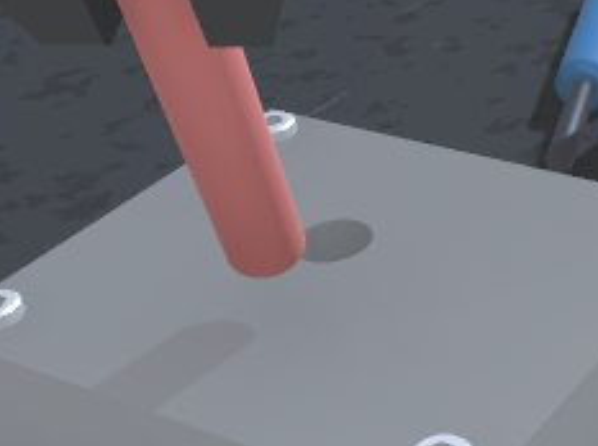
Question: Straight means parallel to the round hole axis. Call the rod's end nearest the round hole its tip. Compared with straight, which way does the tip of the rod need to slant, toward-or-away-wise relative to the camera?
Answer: Toward the camera

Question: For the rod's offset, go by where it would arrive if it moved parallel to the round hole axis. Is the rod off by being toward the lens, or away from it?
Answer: Toward the lens, 11.6 mm.

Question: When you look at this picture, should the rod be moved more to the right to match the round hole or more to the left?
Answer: right
